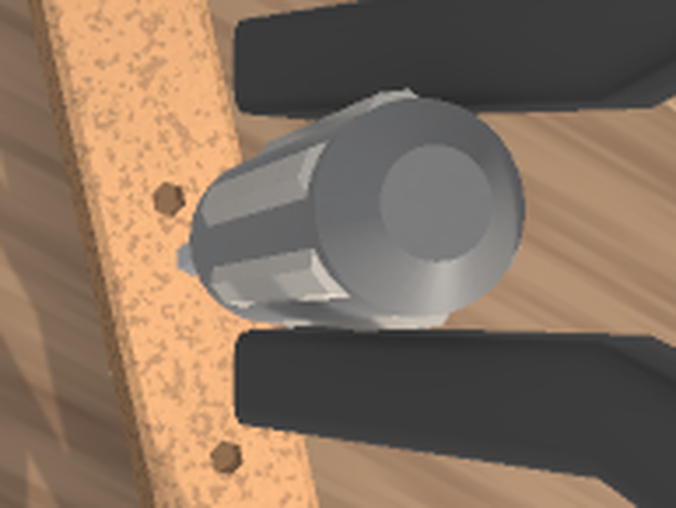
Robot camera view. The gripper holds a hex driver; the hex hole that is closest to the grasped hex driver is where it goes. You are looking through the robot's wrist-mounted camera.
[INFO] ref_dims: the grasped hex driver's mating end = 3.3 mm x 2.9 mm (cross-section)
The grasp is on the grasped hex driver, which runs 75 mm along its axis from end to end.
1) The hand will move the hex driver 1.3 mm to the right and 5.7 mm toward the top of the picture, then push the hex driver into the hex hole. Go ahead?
Not yet. Tilt the hex driver's back end 3° toward the bottom of the picture, pivoting on its tip. Twist it 13° anticlockwise, as seen from its back end. Then make that move, and push it straight in.
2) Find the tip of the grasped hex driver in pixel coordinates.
(191,258)
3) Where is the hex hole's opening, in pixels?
(168,199)
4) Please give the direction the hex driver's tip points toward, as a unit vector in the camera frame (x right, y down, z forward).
[-0.20, 0.05, 0.98]
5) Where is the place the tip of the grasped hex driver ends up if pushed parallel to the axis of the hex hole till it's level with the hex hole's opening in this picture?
(155,256)
